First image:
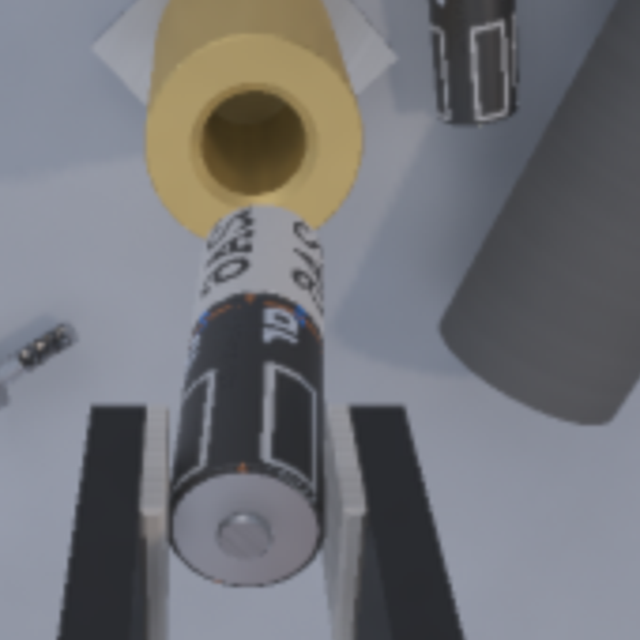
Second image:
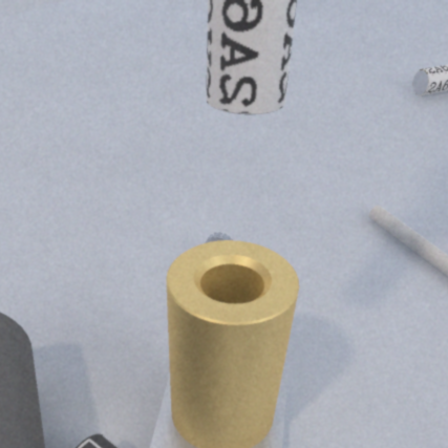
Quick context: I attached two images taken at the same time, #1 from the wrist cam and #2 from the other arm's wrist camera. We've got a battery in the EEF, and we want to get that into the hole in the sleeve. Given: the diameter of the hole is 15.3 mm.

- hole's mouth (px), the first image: [253, 147]
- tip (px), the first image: [262, 259]
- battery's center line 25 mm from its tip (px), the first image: [254, 375]
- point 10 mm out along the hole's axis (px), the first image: [256, 172]
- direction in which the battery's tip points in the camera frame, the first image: [0.07, -0.64, 0.77]
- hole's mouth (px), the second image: [232, 278]
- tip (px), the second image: [245, 103]
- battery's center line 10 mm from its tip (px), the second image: [249, 37]
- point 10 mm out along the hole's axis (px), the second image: [235, 241]
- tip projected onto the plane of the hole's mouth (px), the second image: [232, 277]
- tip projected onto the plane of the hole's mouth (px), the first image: [252, 150]
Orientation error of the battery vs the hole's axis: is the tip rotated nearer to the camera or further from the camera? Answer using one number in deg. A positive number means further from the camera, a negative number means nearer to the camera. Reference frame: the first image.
-4.6
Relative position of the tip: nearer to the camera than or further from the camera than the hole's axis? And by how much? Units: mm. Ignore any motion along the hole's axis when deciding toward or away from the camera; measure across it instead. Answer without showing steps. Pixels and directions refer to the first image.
0.4 mm further
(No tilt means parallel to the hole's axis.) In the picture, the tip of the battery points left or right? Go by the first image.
right
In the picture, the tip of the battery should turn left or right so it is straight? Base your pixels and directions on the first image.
left
